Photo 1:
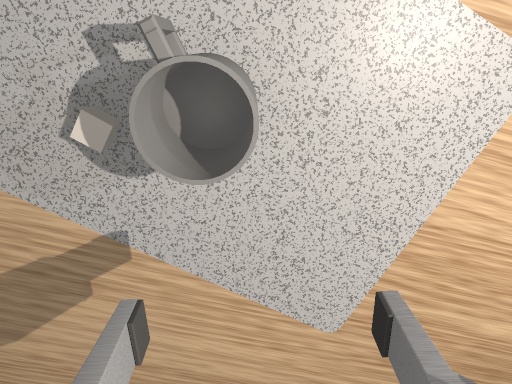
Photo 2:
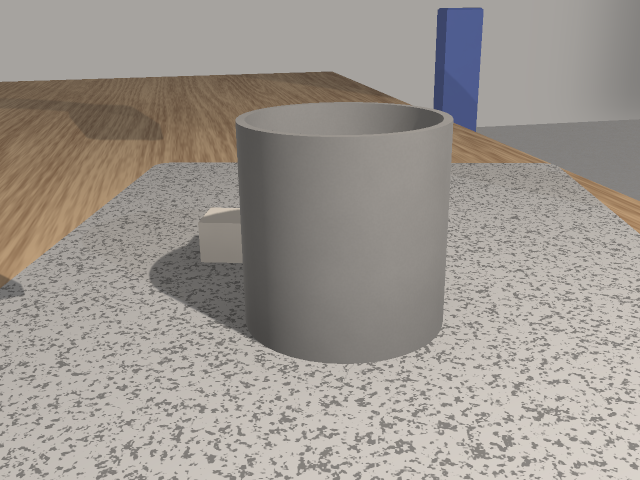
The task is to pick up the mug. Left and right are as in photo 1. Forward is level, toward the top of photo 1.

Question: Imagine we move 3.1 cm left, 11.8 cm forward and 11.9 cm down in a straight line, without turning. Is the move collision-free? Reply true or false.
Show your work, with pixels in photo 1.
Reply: Path of the gripper's tip: (260, 315) to (204, 19)
Height above the table: 20.6 cm to 8.7 cm
Nothing is in the way.
Answer: true
